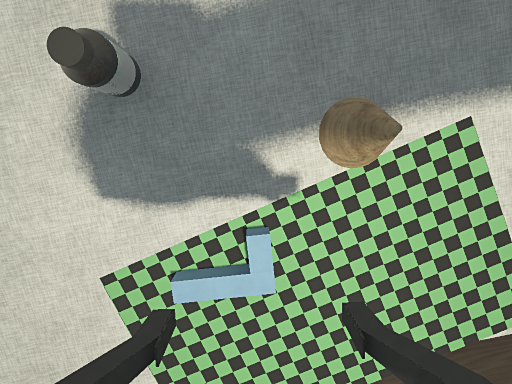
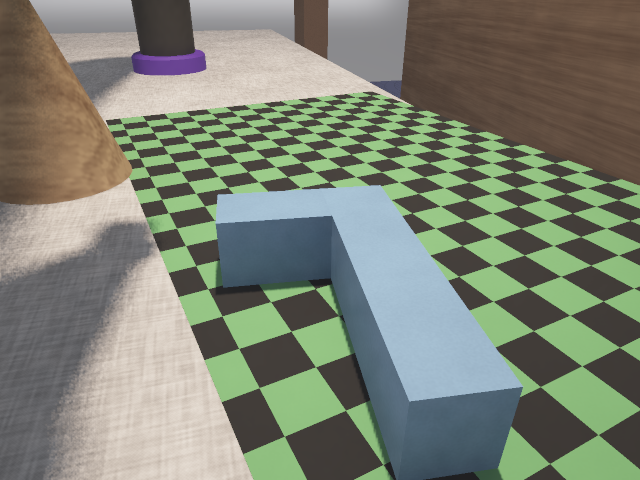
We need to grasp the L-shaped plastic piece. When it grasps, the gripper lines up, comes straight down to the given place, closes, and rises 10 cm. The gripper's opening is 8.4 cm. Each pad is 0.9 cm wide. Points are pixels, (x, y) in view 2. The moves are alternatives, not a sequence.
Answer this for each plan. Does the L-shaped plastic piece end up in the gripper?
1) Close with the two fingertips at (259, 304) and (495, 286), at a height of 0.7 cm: Yes.
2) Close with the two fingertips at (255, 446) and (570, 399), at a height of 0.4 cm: Yes.
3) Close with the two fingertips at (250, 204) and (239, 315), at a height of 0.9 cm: Yes.
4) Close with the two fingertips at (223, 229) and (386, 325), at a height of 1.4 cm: No.
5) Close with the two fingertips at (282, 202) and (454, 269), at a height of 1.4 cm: No.
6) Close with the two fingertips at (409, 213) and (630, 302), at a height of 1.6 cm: No.
